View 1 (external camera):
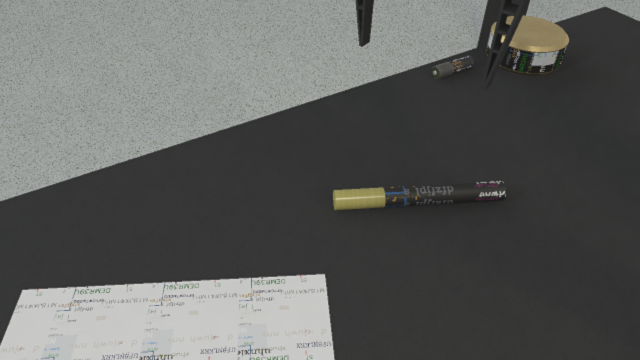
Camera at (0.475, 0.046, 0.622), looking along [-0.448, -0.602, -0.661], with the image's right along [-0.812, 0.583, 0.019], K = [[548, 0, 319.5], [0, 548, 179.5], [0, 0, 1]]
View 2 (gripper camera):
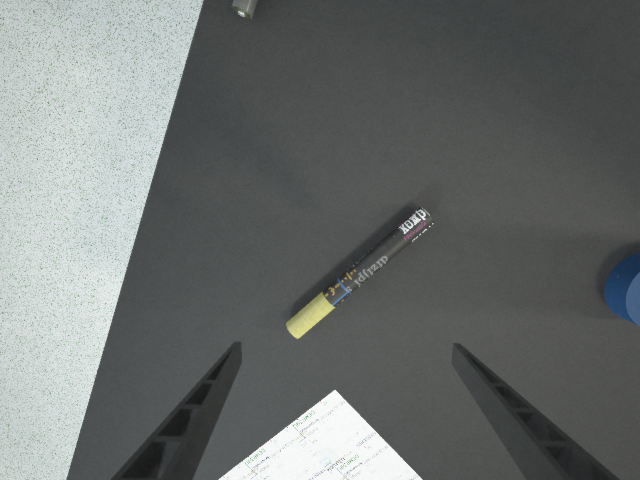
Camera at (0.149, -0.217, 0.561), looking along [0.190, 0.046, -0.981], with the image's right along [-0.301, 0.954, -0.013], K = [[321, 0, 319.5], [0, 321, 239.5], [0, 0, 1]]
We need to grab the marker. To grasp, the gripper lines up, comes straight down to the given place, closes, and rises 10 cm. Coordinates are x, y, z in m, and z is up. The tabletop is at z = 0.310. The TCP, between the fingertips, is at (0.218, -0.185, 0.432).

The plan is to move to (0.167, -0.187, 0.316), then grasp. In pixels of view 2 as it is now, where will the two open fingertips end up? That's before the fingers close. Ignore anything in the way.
(293, 211) and (414, 211)

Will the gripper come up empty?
Yes.

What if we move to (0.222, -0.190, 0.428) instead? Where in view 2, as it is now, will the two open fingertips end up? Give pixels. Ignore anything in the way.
(229, 349) and (433, 351)

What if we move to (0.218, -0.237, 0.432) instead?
(125, 317) and (338, 319)

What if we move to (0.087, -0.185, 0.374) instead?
(331, 82) and (502, 81)

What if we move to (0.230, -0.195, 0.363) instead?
(248, 306) and (388, 307)

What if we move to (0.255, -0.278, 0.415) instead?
(53, 343) and (235, 344)

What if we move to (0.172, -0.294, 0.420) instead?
(32, 173) and (243, 173)

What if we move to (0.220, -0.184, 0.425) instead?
(246, 347) and (446, 349)

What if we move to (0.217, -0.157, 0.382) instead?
(308, 317) and (463, 318)
